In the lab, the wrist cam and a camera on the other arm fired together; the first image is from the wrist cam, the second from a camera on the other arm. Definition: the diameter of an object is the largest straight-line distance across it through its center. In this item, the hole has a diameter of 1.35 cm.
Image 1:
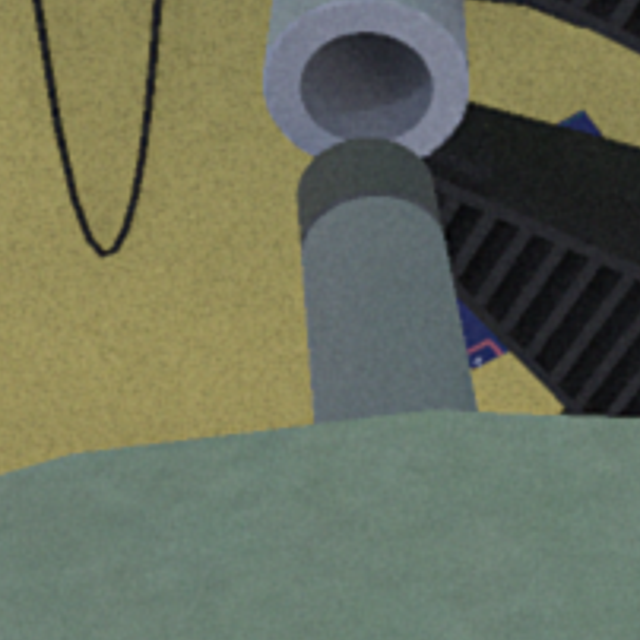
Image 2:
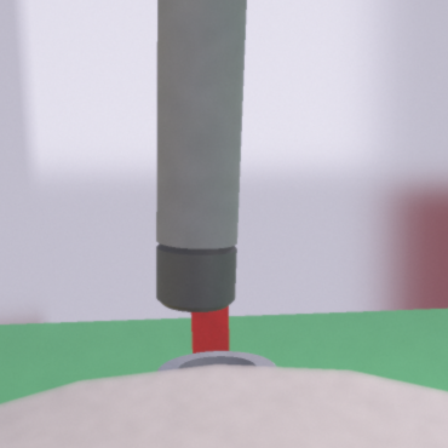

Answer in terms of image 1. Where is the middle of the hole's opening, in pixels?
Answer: (366,89)
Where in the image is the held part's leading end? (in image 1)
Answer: (364,187)
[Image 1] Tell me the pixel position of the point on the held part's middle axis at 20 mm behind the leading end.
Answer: (383,324)
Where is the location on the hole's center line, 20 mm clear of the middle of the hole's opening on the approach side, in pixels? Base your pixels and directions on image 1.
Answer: (363,210)
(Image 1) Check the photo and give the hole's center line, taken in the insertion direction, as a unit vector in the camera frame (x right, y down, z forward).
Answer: [-0.08, -0.61, 0.79]
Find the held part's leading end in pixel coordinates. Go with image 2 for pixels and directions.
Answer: (195,302)
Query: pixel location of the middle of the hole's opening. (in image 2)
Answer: (217,367)
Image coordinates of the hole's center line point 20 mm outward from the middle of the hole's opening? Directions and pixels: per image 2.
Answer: (213,252)
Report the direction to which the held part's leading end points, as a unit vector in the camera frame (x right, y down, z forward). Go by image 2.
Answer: [-0.05, 0.97, 0.25]
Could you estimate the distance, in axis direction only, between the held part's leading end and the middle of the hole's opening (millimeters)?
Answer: 11.9
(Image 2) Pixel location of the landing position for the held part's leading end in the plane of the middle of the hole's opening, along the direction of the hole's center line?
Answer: (198,370)
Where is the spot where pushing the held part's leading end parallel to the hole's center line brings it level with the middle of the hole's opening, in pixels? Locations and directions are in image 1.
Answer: (366,117)
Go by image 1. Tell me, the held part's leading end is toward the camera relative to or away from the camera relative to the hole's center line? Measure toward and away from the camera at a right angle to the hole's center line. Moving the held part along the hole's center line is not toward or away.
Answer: Away
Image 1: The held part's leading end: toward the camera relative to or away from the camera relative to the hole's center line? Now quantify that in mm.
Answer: 3.5 mm away
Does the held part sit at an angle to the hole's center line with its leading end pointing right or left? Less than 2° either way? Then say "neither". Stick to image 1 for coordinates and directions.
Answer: Left
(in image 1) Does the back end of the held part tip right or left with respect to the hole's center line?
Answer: Right
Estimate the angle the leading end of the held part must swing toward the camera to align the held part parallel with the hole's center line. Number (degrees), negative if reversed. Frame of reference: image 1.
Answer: 1.2
